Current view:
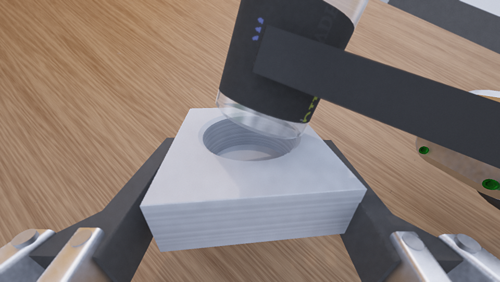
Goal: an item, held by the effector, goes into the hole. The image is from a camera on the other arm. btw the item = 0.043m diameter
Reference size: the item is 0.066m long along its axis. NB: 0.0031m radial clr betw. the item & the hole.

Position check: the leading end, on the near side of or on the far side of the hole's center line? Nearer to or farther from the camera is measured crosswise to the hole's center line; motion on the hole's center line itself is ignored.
near side
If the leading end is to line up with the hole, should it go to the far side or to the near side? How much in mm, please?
far side, 5.3 mm
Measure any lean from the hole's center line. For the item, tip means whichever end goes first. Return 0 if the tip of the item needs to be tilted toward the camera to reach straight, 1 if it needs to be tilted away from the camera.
1
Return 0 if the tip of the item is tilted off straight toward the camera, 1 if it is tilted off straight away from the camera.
0
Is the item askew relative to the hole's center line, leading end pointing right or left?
left
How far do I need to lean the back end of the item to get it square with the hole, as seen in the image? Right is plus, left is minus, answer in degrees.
-17°
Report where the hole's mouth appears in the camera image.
[249, 130]
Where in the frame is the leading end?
[258, 118]
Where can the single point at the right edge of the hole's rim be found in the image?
[296, 131]
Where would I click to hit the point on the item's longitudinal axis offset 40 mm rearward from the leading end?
[293, 24]
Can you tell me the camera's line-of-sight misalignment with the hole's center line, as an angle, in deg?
63 degrees
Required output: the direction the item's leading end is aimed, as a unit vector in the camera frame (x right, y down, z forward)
[-0.32, 0.86, 0.39]
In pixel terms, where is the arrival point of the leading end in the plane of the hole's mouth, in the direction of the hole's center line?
[258, 135]
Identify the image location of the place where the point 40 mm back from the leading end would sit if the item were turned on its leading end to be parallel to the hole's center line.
[263, 16]
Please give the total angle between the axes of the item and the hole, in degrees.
19 degrees
